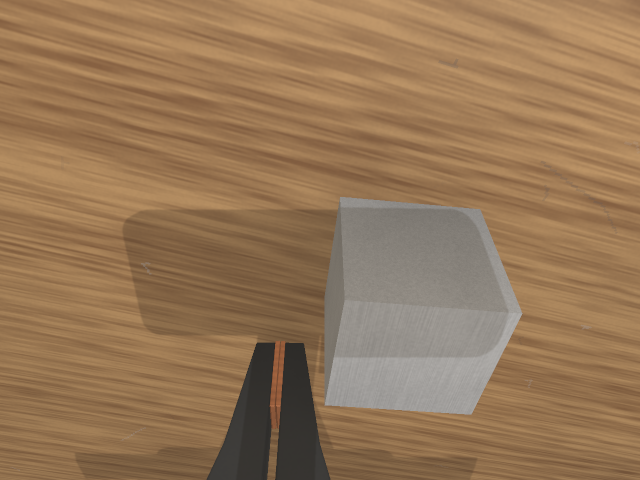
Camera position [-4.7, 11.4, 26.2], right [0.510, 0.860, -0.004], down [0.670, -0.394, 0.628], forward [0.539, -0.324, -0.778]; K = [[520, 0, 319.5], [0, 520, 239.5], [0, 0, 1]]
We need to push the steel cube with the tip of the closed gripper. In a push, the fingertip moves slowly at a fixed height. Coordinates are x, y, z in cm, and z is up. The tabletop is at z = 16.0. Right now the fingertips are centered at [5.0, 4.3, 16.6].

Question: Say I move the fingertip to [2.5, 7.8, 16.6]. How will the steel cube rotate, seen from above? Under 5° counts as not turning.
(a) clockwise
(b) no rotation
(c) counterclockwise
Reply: a

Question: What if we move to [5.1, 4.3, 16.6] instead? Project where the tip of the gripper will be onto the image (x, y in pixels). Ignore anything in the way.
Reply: [282, 354]
